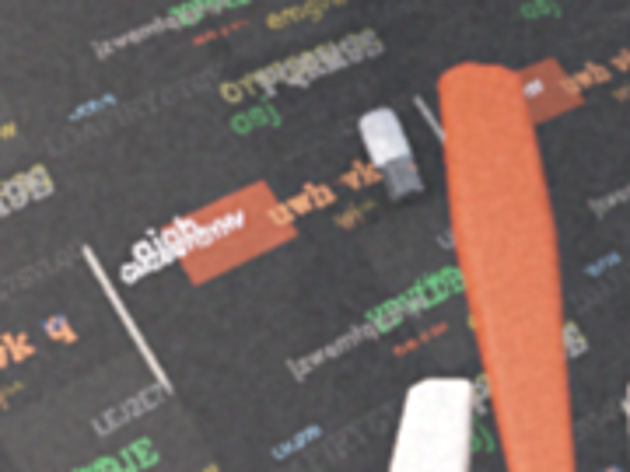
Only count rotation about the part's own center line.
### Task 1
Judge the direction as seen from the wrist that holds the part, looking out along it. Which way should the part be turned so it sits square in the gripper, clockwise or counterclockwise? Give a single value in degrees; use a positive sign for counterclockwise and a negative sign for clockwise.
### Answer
7

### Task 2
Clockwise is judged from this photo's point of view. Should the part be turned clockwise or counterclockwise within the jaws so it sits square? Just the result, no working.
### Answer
counterclockwise

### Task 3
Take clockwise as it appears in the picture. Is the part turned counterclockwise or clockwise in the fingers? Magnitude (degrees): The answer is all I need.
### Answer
7° clockwise

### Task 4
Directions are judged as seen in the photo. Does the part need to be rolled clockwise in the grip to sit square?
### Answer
no
